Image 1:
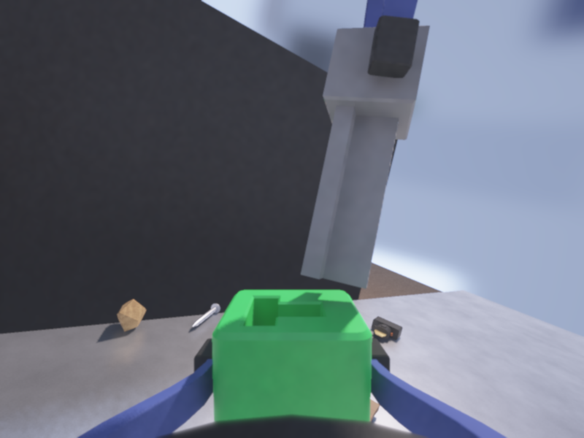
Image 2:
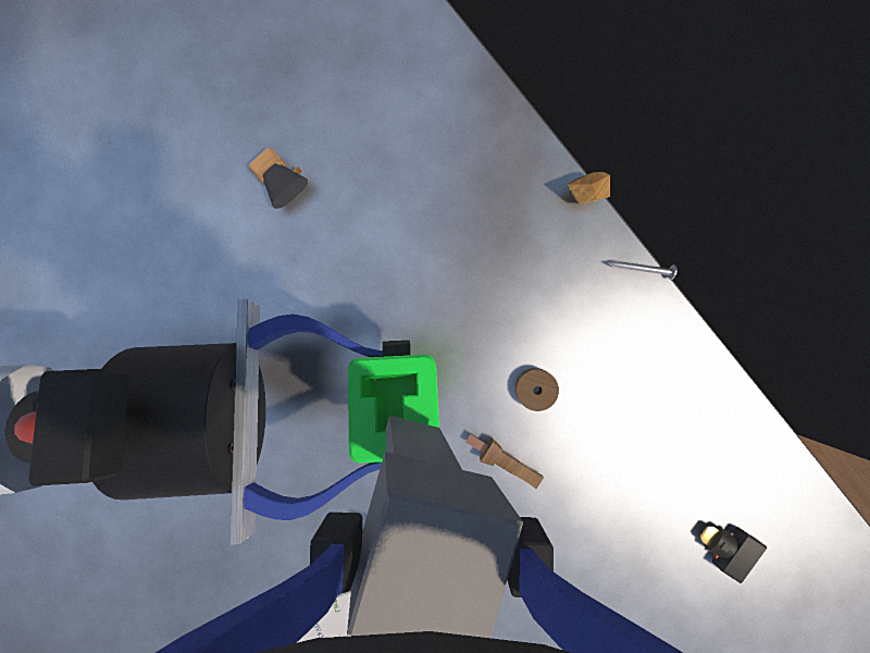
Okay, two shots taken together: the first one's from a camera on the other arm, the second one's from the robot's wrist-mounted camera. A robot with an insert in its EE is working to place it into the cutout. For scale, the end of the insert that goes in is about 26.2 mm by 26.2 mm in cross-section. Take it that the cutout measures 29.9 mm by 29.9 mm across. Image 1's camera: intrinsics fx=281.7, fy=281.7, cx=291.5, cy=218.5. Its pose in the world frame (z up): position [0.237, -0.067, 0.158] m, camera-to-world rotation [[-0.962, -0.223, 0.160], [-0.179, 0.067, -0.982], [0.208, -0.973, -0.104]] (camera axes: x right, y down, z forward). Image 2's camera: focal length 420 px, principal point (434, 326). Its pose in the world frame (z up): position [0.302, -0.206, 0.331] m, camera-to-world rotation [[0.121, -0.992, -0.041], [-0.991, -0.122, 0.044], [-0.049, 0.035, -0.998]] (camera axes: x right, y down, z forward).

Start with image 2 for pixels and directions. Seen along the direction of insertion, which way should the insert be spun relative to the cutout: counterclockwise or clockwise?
It should be spun counterclockwise.
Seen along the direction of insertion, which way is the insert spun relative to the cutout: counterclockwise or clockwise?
It's spun clockwise.
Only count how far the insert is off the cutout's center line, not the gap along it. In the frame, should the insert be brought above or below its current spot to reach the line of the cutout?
Above
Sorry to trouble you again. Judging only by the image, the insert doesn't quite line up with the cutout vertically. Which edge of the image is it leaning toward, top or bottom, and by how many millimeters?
Bottom, 21.7 mm
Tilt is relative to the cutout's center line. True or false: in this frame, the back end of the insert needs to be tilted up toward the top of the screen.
True
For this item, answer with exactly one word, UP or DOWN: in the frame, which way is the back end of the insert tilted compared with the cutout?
DOWN
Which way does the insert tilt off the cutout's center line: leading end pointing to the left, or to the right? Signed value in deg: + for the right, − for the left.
-9
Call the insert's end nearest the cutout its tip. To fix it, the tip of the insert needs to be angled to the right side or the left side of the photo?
It needs to be angled to the right side.
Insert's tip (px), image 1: (336, 280)
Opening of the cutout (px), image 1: (285, 308)
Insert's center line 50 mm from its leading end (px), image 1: (358, 171)
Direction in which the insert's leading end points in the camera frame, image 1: [-0.21, 0.97, -0.08]
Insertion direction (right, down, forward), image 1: [0.00, 1.00, 0.07]
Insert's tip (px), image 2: (407, 446)
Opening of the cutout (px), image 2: (389, 402)
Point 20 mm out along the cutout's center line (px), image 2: (384, 402)
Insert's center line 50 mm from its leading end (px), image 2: (417, 487)
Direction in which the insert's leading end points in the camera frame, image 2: [-0.13, -0.03, 0.99]
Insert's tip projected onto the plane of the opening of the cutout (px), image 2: (409, 444)
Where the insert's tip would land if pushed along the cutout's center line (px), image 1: (336, 300)
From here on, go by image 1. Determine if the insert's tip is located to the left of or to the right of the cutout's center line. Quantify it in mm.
Right, 21.5 mm
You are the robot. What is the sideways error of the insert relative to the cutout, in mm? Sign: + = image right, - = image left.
+21.5 mm
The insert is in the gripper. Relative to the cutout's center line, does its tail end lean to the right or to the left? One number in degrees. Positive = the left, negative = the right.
-12
